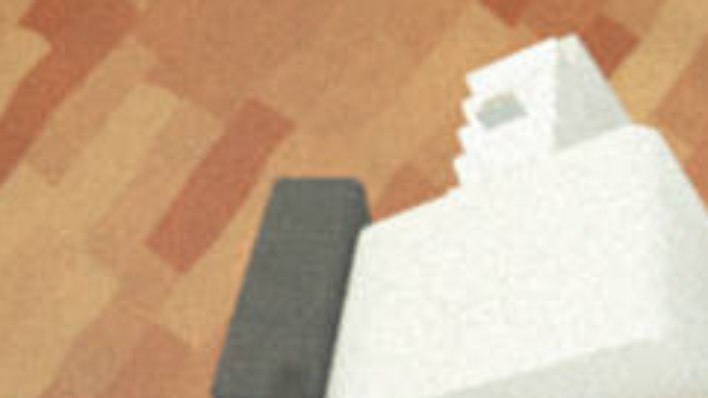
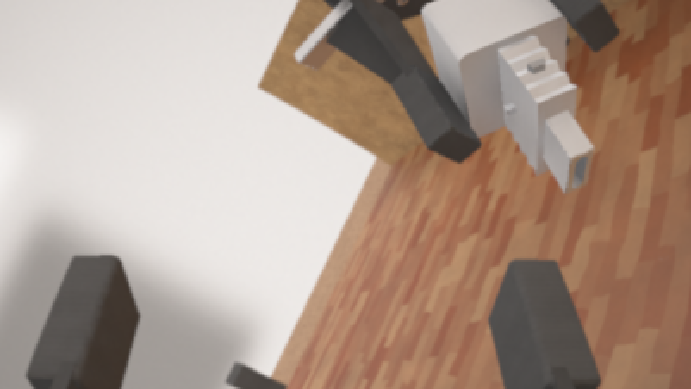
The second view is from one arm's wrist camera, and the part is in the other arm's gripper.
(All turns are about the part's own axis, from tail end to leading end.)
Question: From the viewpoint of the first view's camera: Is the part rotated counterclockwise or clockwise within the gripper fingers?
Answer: counterclockwise
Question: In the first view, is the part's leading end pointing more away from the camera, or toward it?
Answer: away
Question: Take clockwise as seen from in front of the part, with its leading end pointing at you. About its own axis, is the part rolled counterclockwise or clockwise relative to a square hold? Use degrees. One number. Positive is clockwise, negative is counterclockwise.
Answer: 28
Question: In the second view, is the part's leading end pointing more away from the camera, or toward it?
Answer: toward
